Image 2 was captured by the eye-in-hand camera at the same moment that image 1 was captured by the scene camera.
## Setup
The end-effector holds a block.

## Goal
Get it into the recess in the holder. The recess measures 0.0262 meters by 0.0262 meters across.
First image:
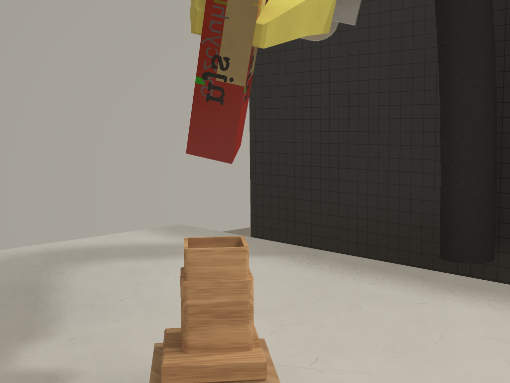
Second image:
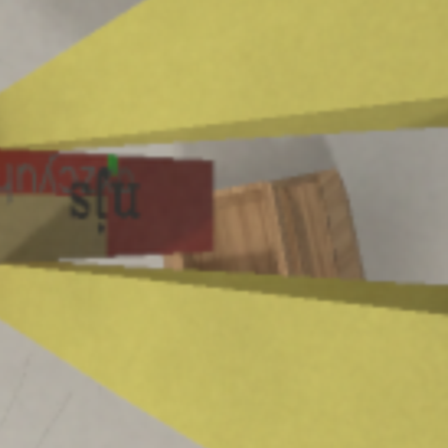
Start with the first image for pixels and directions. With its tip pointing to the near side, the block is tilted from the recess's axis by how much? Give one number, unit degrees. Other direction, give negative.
-23
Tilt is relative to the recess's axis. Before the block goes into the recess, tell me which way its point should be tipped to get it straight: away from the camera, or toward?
Toward
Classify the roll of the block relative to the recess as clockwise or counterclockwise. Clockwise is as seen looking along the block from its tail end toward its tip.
clockwise
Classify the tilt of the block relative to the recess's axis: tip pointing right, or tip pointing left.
left
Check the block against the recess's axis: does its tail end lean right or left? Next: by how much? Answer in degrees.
right, 9°
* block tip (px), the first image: (214, 149)
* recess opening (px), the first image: (215, 242)
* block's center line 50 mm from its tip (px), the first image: (229, 47)
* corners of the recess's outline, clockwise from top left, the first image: (188, 238), (239, 236), (244, 246), (188, 248)
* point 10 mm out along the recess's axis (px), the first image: (214, 221)
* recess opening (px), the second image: (225, 239)
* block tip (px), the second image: (175, 206)
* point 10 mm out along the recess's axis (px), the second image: (216, 232)
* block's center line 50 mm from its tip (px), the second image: (28, 206)
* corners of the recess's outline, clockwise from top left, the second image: (174, 205), (264, 187), (279, 275), (186, 289)
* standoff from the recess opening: 45 mm
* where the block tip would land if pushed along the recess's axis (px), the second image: (218, 240)
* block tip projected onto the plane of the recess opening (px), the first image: (215, 242)
